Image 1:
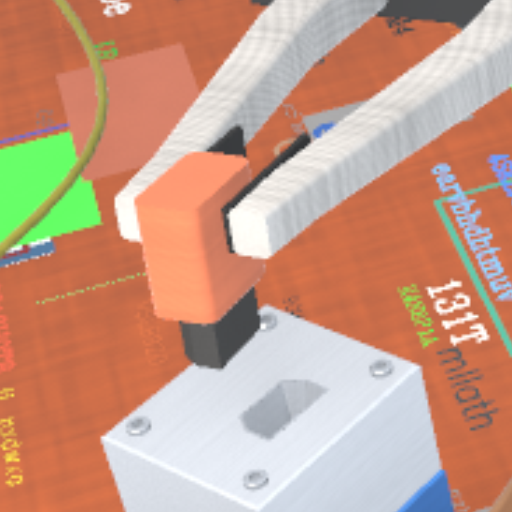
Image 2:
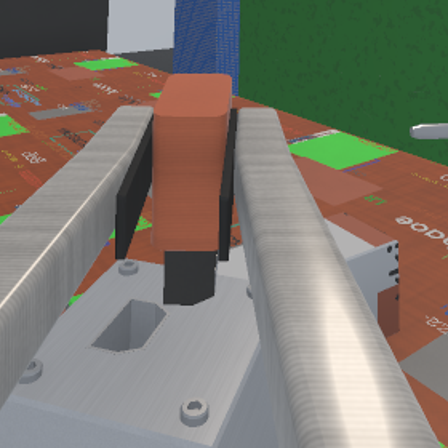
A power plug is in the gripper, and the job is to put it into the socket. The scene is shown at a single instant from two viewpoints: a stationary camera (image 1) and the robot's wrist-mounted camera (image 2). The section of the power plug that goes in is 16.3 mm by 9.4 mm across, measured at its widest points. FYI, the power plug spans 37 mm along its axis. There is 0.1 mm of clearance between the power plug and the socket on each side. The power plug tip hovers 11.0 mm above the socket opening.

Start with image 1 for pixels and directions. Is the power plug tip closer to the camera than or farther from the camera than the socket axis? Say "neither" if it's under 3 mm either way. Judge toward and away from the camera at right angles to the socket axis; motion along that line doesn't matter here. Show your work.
Image 1: tip at (221, 346), socket at (279, 406)
Image 2: tip at (193, 276), socket at (133, 325)
Let g be the gap along the axis, d the offset away from image 1's camera, and s the offset to the right in image 1
s ≈ -7.9 mm
In image 1 it looks 14.7 mm out along the axis: 0.78 g + 0.62 d + 0.01 s = 14.7
In image 2 it looks 7.0 mm out along the axis: 0.87 g - 0.44 d - 0.22 s = 7.0
Solving: g = 11.1 mm, d = 9.9 mm
=> Farther
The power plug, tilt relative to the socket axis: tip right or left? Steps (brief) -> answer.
Tip at (221, 346)
30 mm back along its center line: (197, 213)
If it were straight, that would be at (186, 224)
The difference has a component of 13.2 px right
At about 5.34 px/mm, that's 13.2 / 5.34 = 2.5 mm
Its rear end leans asin(2.5 / 30) = 5° that way, so its tip points left
=> Left
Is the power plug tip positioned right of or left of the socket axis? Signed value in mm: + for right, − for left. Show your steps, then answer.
Tip at (221, 346), socket at (279, 406)
Gap along the axis ≈ 11.0 mm
Pushed straight in, it lands at (233, 388)
Its miss has a component of 40.2 px left
Scale that way ≈ 5.08 px/mm
Offset = 40.2 / 5.08 = 7.9 mm
=> -7.9
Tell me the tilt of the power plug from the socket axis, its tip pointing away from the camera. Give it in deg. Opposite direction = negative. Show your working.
Tip at (221, 346)
30 mm back along its center line: (197, 213)
If it were straight, that would be at (186, 224)
The difference has a component of 9.2 px farther from the camera
At about 2.87 px/mm, that's 9.2 / 2.87 = 3.2 mm
Its rear end leans asin(3.2 / 30) = 6° that way, so its tip points closer to the camera
=> -6
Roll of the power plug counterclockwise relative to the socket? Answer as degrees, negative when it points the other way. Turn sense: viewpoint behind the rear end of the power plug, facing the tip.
16
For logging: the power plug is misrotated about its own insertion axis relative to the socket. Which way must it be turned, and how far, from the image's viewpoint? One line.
clockwise 16 degrees
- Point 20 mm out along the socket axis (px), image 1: (258, 328)
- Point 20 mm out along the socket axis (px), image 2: (137, 221)
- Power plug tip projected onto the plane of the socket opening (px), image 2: (191, 336)
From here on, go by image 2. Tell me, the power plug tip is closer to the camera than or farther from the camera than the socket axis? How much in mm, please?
Closer, 4.8 mm
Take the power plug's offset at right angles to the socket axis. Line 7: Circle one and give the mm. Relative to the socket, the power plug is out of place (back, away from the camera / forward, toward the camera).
Forward, toward the camera, 4.8 mm
